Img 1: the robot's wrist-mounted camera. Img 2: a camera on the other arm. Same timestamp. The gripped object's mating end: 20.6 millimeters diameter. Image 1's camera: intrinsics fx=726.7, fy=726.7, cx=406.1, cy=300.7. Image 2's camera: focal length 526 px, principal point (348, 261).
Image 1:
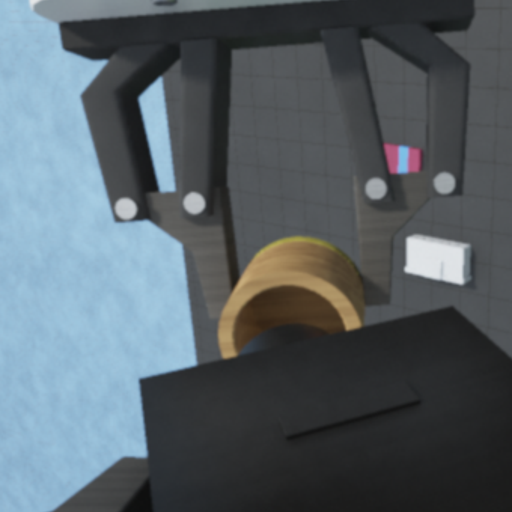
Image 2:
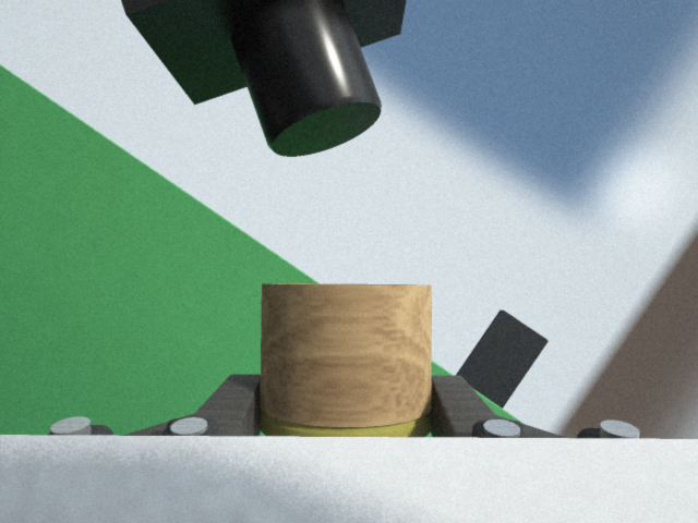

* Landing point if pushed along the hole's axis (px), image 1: (305, 317)
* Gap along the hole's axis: 26 mm
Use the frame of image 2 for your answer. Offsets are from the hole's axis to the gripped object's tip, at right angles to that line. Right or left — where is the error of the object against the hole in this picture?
Left
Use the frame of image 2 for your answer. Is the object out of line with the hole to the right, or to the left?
left
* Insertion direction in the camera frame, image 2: [-0.01, 1.00, -0.04]
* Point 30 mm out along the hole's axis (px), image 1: (268, 412)
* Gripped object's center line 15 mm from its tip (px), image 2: (298, 52)
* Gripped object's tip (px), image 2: (326, 131)
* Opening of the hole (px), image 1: (290, 339)
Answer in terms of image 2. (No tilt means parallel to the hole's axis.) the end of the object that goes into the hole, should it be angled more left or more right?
left
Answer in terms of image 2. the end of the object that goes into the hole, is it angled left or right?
right
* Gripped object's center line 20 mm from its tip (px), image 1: (319, 437)
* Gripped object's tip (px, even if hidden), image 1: (288, 375)
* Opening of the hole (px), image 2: (346, 284)
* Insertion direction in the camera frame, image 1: [-0.02, -0.37, 0.93]
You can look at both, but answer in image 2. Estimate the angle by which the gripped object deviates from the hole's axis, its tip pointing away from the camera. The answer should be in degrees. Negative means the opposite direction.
-3.9
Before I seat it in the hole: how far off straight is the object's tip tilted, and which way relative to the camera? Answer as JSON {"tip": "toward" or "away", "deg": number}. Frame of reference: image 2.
{"tip": "toward", "deg": 3.9}
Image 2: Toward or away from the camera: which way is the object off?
Toward the camera
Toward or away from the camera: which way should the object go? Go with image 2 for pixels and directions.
Away from the camera
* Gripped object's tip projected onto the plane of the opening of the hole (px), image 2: (325, 284)
